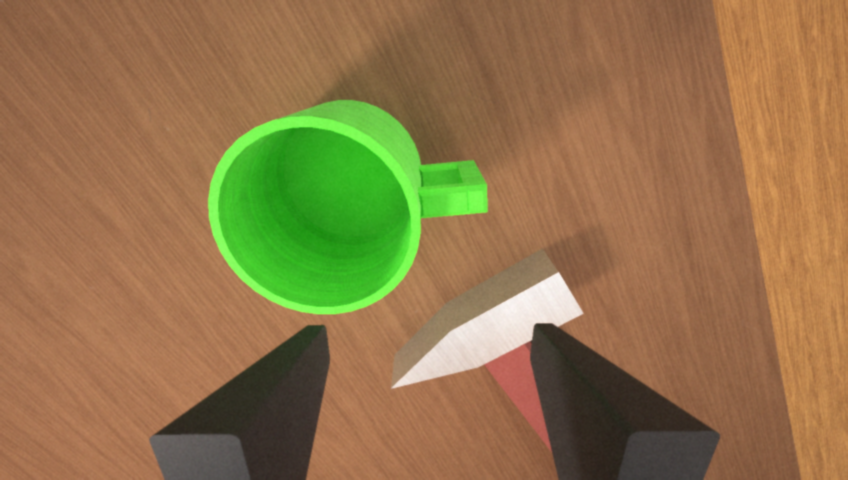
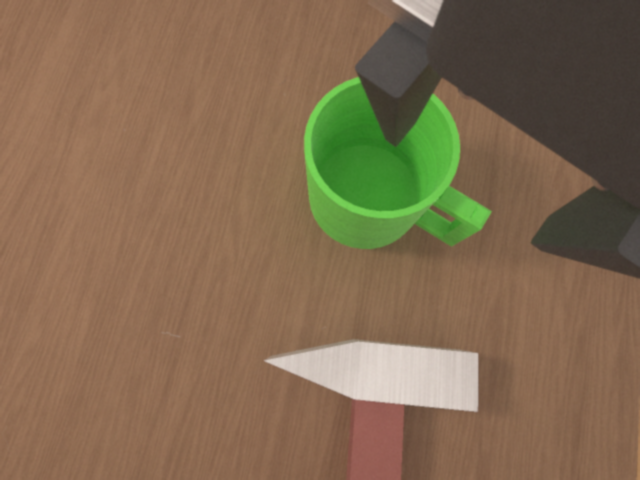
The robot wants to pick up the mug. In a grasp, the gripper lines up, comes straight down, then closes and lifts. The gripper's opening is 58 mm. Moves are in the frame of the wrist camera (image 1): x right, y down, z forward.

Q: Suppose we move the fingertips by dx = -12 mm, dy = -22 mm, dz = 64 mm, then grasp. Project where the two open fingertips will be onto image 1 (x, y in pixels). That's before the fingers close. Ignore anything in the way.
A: [336, 255] and [466, 254]

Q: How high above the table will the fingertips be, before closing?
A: 62 mm

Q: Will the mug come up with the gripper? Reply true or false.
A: true

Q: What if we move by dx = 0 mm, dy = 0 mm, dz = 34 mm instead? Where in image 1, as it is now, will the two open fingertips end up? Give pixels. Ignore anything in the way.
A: [350, 319] and [506, 317]

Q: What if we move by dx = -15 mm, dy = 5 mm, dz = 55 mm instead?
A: [323, 320] and [460, 319]

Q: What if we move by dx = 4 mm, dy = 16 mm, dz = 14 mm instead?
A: [352, 382] and [533, 381]
